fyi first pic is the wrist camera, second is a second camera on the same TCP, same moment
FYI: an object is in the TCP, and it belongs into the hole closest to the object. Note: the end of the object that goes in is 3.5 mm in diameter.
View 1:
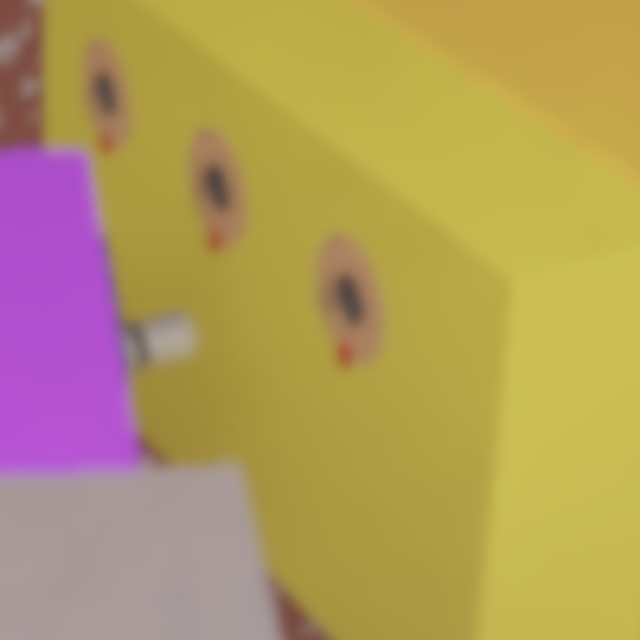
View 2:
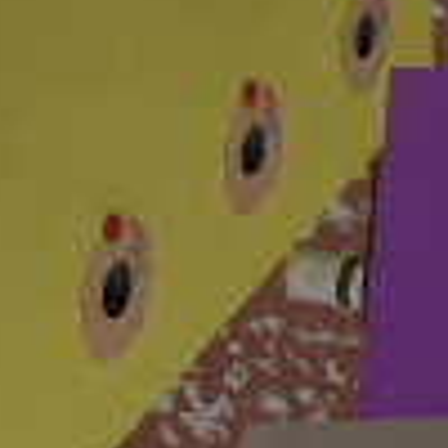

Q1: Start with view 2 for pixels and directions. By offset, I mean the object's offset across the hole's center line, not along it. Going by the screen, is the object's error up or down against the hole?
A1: The error is up on the screen.

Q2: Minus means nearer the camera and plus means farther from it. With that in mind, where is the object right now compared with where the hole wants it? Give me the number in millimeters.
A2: +2 mm

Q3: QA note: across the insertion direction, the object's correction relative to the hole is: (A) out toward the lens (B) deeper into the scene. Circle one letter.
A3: A
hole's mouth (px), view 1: [349, 299]
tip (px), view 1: [189, 332]
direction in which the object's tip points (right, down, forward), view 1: [0.92, -0.18, 0.35]
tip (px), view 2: [291, 271]
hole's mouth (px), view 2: [117, 289]
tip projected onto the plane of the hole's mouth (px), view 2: [138, 245]
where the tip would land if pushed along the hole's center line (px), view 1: [325, 297]

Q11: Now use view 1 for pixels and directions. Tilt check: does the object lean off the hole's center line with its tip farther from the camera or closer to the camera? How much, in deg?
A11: 0.9 degrees farther

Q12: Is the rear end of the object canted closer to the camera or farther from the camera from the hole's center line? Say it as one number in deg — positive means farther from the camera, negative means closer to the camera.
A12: -0.9

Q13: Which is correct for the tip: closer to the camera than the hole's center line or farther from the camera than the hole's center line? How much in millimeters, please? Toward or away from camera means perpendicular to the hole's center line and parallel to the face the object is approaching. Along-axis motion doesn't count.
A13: 4 mm farther
